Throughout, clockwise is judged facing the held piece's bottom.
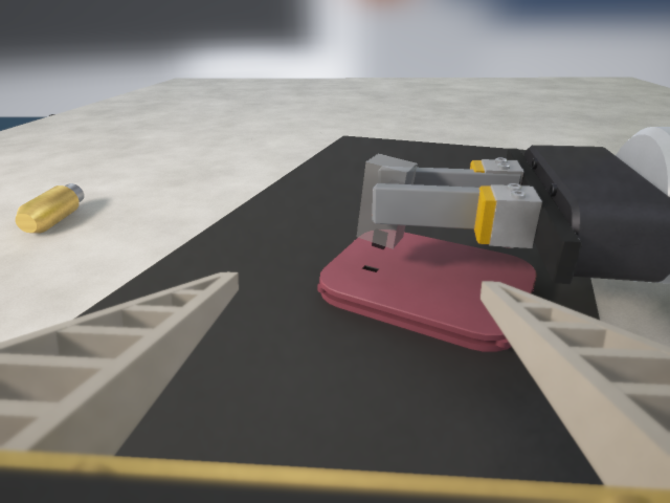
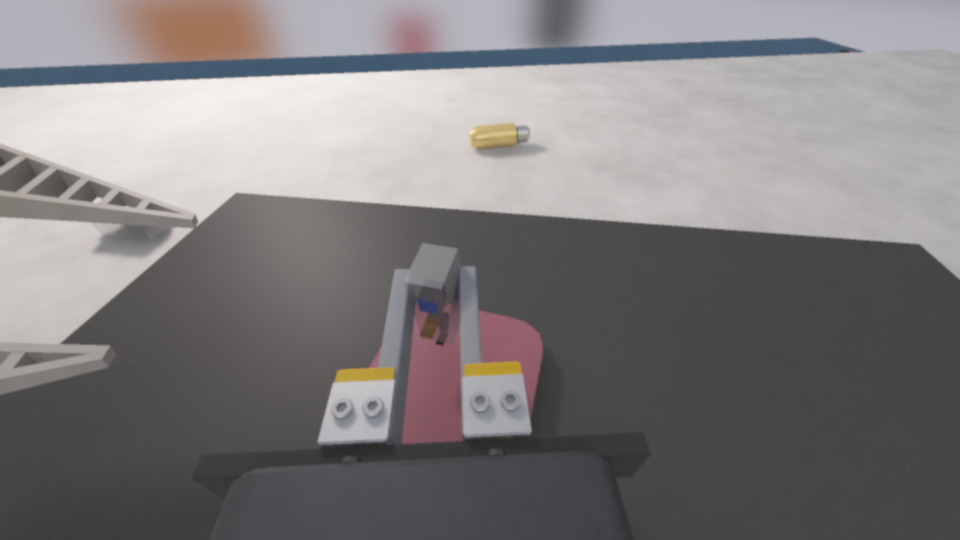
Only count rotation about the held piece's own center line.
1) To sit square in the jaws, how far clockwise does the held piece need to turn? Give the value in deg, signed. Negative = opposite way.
17.6
